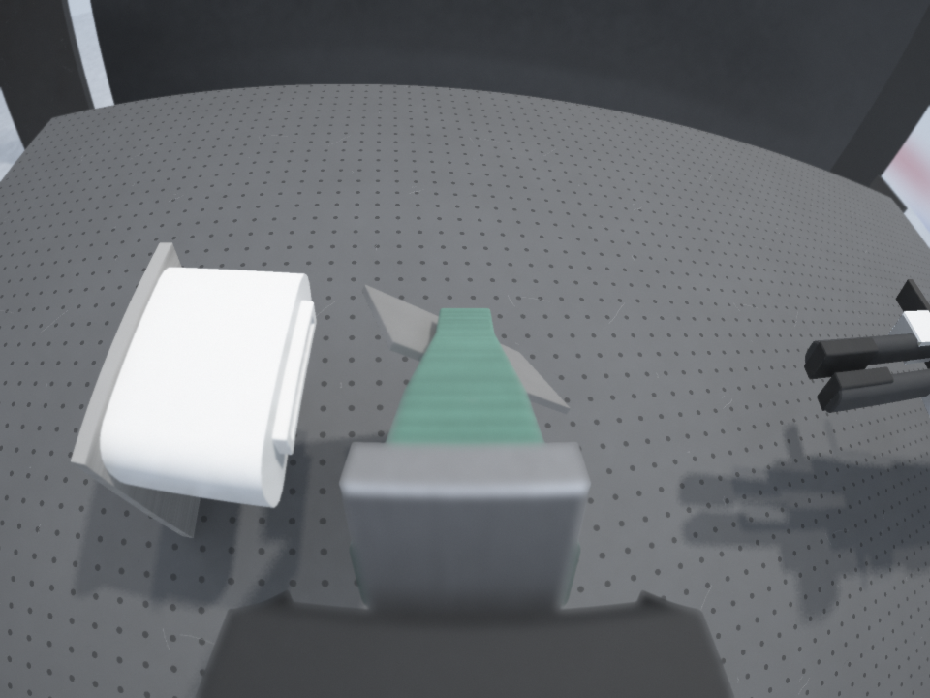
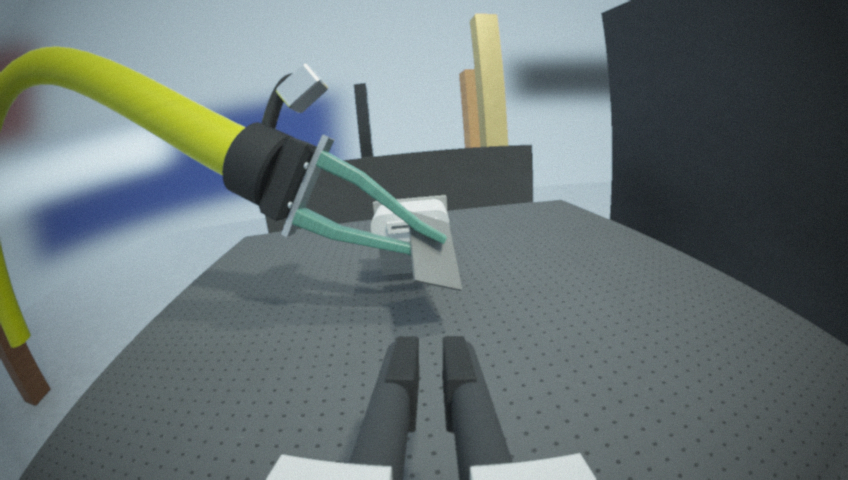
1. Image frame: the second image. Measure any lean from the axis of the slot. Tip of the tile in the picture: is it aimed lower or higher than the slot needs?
higher
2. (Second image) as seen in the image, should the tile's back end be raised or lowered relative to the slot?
it should be raised.
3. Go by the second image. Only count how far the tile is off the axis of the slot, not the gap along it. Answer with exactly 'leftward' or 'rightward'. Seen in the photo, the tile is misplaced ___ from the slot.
rightward
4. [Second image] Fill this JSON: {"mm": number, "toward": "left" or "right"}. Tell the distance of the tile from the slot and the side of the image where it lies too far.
{"mm": 14.2, "toward": "right"}
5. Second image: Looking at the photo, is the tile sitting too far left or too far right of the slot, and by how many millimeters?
Too far right, 14.2 mm
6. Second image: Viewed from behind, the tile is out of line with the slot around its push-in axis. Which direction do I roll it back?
Counterclockwise
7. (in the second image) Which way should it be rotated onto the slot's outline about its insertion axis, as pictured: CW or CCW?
CCW
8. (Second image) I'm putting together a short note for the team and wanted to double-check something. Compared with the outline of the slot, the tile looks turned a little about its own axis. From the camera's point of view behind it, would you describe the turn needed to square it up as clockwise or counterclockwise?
Counterclockwise
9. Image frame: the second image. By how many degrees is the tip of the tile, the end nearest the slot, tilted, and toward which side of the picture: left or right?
4.8° to the left
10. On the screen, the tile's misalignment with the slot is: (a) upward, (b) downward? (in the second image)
(a) upward
